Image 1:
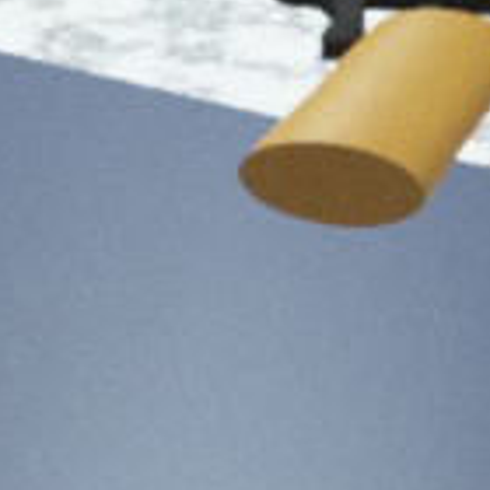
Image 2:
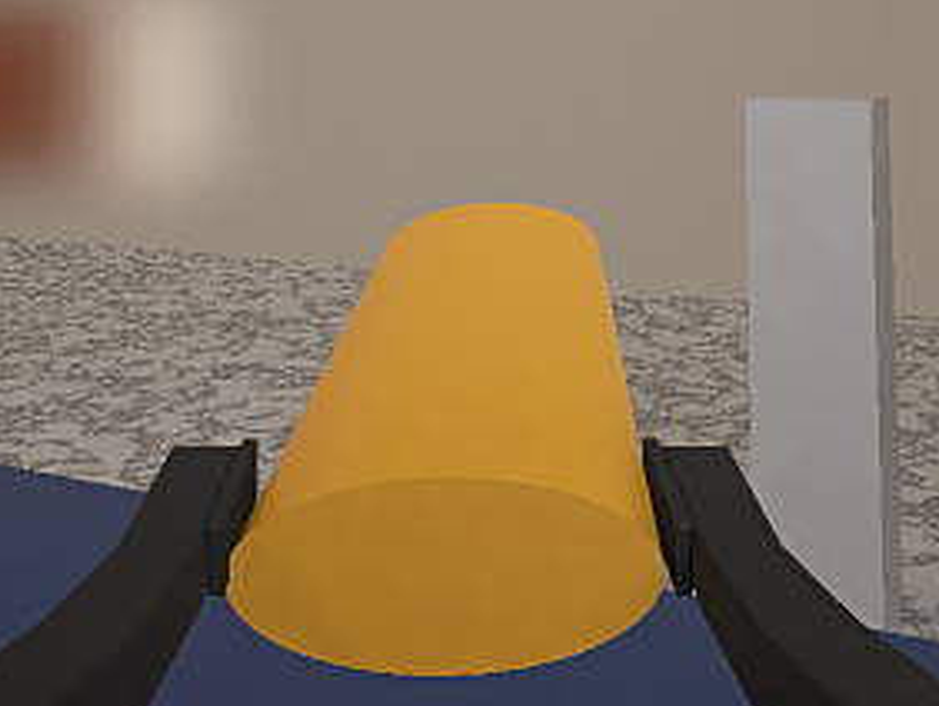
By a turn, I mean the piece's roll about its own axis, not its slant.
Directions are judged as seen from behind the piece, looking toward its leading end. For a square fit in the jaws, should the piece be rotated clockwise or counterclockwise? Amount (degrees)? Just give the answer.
Clockwise, 4°
